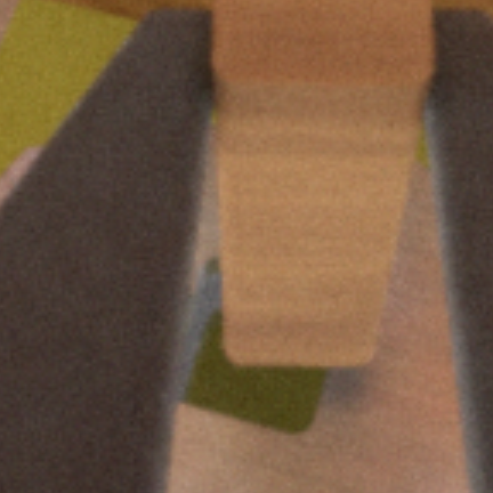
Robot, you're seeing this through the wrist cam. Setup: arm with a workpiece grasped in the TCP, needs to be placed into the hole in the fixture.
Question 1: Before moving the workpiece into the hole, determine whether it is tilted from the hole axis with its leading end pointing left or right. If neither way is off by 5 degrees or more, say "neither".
neither

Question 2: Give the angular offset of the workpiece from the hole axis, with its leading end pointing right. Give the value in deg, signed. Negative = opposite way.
-1

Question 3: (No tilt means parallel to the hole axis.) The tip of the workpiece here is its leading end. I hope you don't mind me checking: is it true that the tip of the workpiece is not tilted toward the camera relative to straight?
Yes

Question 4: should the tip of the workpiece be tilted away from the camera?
no

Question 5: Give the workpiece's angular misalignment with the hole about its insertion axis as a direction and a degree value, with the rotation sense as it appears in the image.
anticlockwise 15 deg

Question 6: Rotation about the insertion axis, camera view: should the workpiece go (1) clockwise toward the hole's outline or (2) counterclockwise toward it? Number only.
1

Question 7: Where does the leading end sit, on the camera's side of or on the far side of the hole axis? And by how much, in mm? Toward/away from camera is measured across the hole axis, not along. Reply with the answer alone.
2.9 mm to the far side

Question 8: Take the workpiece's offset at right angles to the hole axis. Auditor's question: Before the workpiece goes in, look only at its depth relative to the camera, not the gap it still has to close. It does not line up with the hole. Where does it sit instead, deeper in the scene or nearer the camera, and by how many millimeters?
Deeper in the scene, 2.9 mm

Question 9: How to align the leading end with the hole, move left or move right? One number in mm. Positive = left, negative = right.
5.5

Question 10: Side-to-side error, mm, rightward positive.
5.5 mm

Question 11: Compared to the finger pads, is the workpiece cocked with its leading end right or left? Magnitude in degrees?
2 degrees left
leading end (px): [299, 289]
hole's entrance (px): [256, 342]
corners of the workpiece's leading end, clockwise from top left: [228, 215], [371, 217], [374, 365], [224, 364]
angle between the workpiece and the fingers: 47 degrees
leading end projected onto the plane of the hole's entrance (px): [300, 315]
